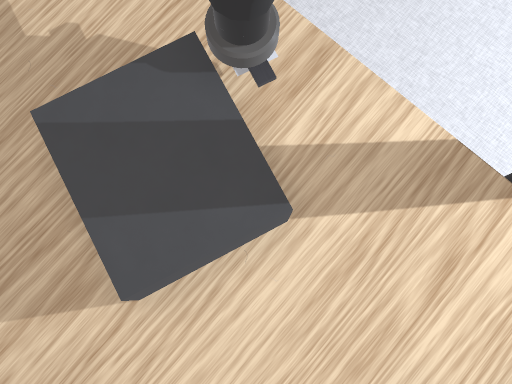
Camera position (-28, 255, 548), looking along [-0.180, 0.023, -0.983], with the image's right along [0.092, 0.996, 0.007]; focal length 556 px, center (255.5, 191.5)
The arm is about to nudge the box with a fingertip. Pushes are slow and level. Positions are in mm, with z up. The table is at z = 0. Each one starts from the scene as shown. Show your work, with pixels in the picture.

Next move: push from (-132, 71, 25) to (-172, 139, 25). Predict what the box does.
Center of mass: (166, 169)
Path: (49, 201) to (119, 154)
Looking along the push, its line passes 43 mm left of the center of mass.
Pushing on the left turns it clockwise.
Answer: It slides, and turns clockwise by about 10° (seen from above).

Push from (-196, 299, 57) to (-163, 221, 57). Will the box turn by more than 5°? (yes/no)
Center of mass: (166, 169)
Path: (283, 106) to (202, 147)
Looking along the push, its line passes 2 mm left of the center of mass.
That leaves almost no lever to turn it.
Answer: no

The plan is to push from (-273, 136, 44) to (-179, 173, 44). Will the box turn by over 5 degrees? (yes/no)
Center of mass: (166, 169)
Path: (106, 48) to (150, 138)
The line of the push goes through the center of mass.
That leaves almost no lever to turn it.
Answer: no
